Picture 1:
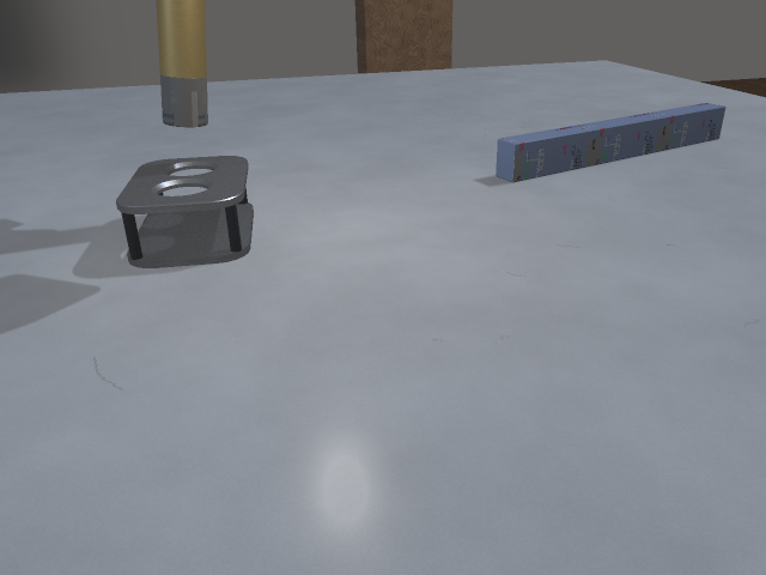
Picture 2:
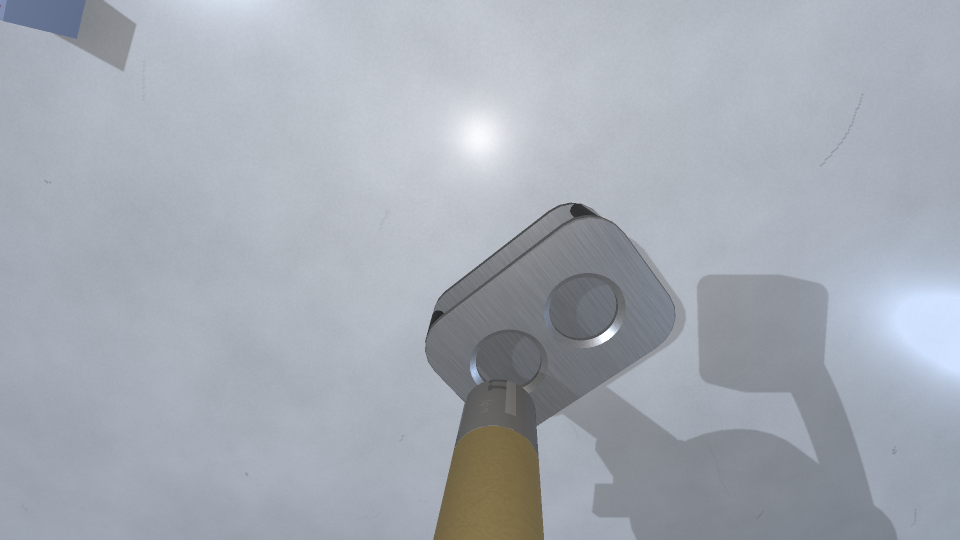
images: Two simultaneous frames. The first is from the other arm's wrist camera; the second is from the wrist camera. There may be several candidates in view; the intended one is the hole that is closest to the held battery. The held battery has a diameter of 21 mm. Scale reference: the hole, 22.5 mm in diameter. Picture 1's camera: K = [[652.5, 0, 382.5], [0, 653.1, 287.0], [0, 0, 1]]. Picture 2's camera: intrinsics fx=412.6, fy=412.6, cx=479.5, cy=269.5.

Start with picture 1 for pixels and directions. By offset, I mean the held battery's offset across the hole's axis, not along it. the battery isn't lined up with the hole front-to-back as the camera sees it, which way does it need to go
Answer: forward, toward the camera
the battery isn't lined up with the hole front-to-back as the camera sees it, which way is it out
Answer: back, away from the camera
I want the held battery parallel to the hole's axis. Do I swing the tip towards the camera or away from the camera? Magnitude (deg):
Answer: away, 1°
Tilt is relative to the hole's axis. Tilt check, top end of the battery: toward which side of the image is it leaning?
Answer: Right
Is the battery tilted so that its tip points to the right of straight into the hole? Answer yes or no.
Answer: no
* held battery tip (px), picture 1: (185, 123)
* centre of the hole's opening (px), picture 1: (190, 168)
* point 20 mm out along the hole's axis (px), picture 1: (184, 126)
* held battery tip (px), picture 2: (499, 411)
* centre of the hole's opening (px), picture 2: (508, 364)
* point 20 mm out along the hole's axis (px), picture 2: (513, 401)
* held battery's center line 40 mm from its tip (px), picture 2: (490, 526)
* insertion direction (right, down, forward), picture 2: [0.00, -0.31, 0.95]
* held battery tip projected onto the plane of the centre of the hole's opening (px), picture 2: (496, 372)
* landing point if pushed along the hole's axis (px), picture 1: (192, 165)
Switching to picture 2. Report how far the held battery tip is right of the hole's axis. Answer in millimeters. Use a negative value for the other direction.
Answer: -4
